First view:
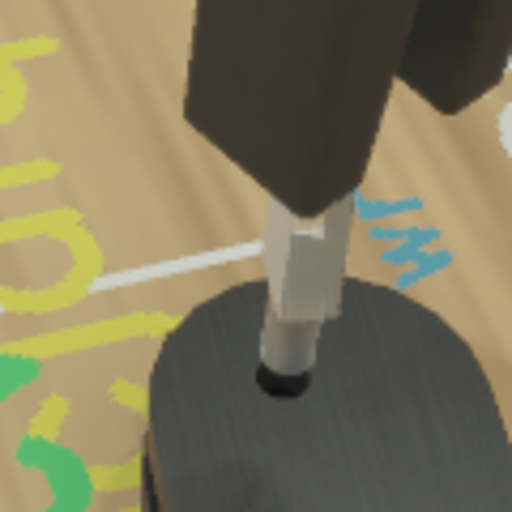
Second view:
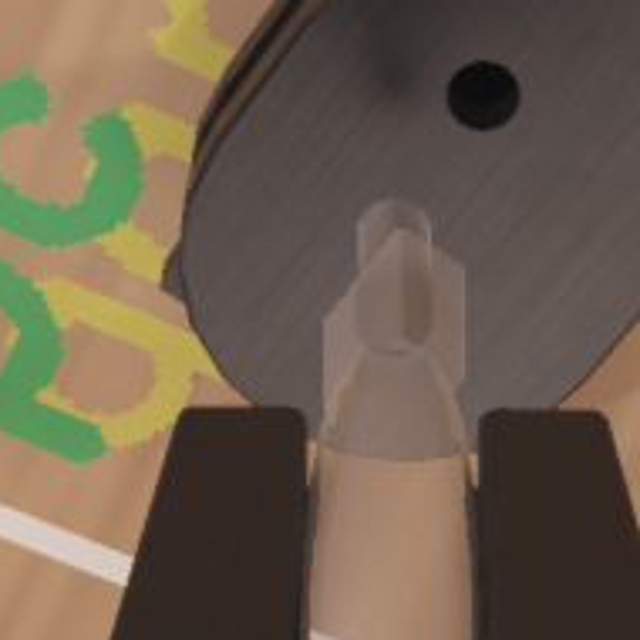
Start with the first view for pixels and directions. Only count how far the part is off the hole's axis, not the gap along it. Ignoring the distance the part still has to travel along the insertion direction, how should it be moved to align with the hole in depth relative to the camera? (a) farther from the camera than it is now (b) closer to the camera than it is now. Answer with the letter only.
a
